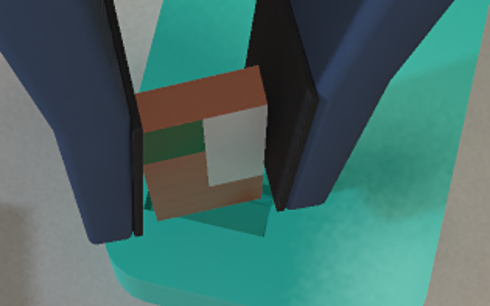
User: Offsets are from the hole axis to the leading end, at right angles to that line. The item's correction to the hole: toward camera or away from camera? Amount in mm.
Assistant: Away from camera, 1.0 mm.
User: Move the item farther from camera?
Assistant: Yes
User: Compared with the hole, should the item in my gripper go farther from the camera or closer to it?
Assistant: It should go farther from the camera.
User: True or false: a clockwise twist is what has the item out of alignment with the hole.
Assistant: False
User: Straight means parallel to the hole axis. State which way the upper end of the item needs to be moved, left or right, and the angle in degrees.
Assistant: Right, 3 degrees
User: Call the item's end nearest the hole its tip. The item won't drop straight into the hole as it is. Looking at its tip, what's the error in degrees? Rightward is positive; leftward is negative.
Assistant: +3°
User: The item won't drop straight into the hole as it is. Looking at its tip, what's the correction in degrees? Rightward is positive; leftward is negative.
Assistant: -3°
